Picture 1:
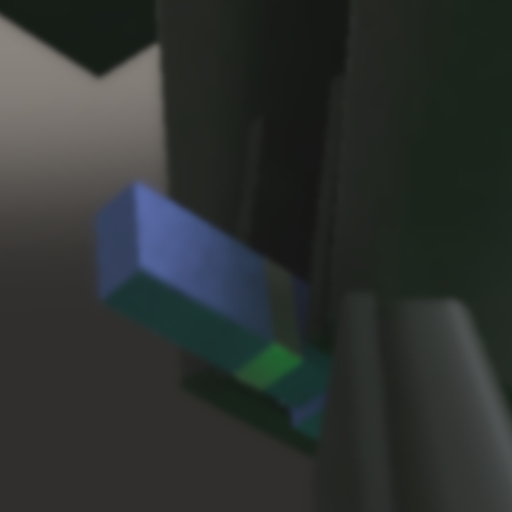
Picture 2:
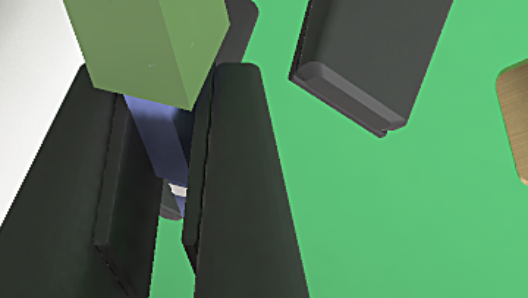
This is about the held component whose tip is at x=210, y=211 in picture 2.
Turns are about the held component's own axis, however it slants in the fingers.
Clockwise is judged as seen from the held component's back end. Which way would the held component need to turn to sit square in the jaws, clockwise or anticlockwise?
Anticlockwise
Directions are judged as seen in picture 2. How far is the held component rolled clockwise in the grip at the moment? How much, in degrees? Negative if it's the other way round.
16
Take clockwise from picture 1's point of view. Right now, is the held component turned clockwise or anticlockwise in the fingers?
Anticlockwise
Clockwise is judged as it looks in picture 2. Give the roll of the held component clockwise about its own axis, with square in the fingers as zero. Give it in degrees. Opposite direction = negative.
16
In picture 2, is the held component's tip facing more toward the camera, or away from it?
Away
